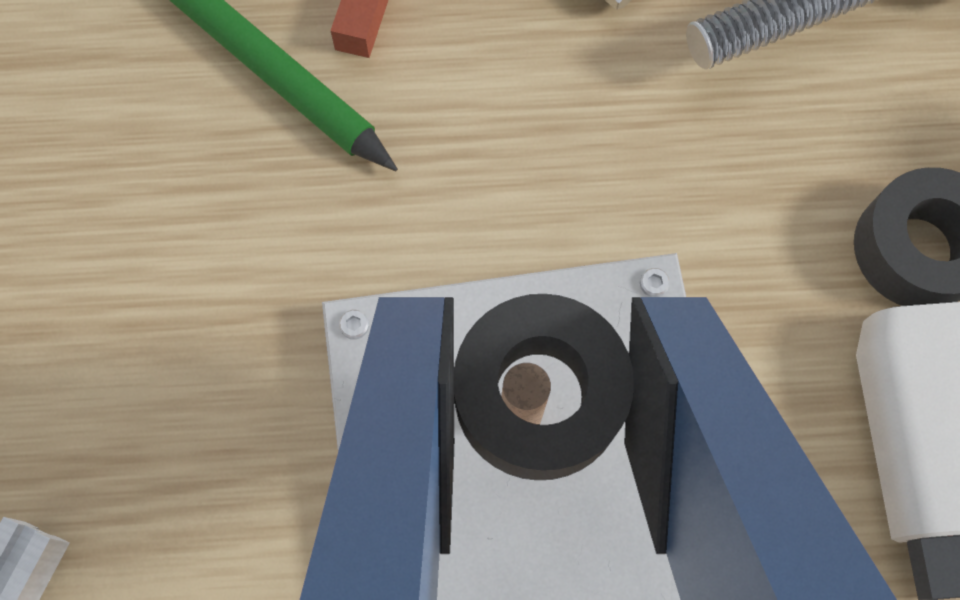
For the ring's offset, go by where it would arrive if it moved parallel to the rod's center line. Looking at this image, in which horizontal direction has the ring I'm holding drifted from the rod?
To the right.
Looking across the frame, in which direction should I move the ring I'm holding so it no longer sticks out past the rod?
To the left.
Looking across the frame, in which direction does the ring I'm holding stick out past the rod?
To the right.
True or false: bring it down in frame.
False
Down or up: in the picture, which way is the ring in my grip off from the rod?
down
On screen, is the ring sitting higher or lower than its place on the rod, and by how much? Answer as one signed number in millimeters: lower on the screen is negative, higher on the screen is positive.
-3.3 mm
